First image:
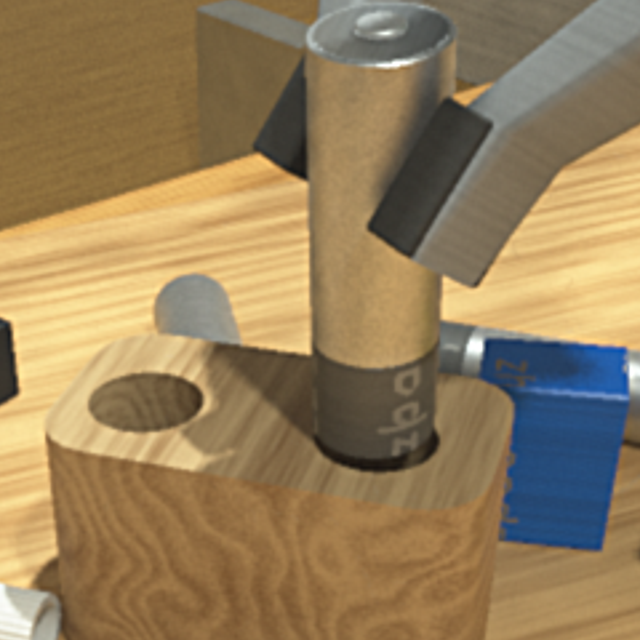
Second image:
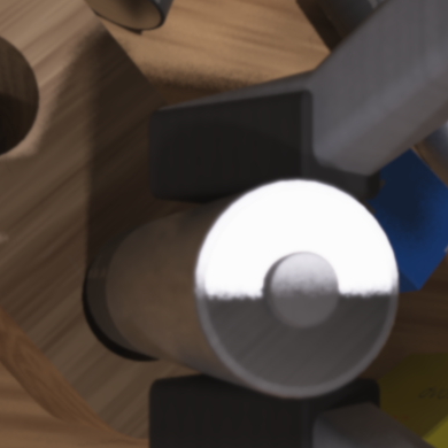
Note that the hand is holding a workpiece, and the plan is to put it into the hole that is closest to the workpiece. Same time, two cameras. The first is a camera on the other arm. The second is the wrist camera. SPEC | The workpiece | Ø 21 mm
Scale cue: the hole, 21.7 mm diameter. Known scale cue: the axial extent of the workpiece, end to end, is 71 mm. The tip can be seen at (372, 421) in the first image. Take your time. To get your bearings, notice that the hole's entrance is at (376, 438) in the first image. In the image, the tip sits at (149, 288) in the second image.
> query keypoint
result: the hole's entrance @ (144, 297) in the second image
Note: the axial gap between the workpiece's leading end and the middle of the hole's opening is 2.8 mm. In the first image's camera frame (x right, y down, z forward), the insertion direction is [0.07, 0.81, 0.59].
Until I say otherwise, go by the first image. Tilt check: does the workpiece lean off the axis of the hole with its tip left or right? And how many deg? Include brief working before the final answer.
Tip at (372, 421)
50 mm back along its center line: (378, 160)
If it were straight, that would be at (388, 143)
The difference has a component of 9.7 px left
At about 6.72 px/mm, that's 9.7 / 6.72 = 1.4 mm
Its rear end leans asin(1.4 / 50) = 2° that way, so its tip points right
Answer: right, 2°
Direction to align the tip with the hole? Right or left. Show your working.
Tip at (372, 421), hole at (376, 438)
Gap along the axis ≈ 2.8 mm
Pushed straight in, it lands at (372, 435)
Its miss has a component of 4.4 px left
Scale that way ≈ 5.82 px/mm
Offset = 4.4 / 5.82 = 0.8 mm
Answer: right
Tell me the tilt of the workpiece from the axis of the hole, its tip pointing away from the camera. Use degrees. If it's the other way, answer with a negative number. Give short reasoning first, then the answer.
If it were straight, the workpiece would be seen about 58° from end-on
It's seen about 51° from end-on
Its rear end leans 58 - 51 = 7° closer to the camera, so its tip points farther from the camera
Answer: 7
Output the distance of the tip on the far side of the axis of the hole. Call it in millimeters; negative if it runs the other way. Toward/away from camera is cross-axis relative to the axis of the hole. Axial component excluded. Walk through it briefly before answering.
The first image: tip at (372, 421), hole at (376, 438)
The second image: tip at (149, 288), hole at (144, 297)
Let g be the gap along the axis, d the offset away from the first image's camera, and s the offset to the right in the first image
s ≈ -0.8 mm
In the first image it looks 2.9 mm out along the axis: 0.84 g + 0.54 d = 2.9
In the second image it looks -1.2 mm across the axis (down is positive): -0.65 d + 0.76 s = -1.2
Solving: g = 2.9 mm, d = 0.9 mm
Answer: 0.9
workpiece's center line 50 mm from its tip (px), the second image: (238, 288)
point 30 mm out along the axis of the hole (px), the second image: (207, 282)
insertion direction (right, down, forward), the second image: [-0.34, 0.07, 0.94]
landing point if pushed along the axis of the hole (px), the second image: (144, 290)
